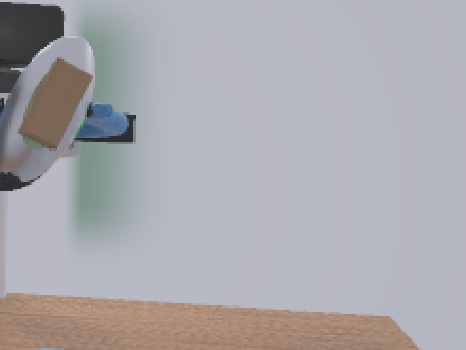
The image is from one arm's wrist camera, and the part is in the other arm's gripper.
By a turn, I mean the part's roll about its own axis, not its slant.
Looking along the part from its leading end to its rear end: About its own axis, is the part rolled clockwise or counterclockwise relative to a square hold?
clockwise
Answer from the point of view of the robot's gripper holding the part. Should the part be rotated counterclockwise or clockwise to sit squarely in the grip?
clockwise
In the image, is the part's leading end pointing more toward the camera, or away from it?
toward
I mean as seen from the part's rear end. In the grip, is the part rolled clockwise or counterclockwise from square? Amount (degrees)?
25.2° counterclockwise
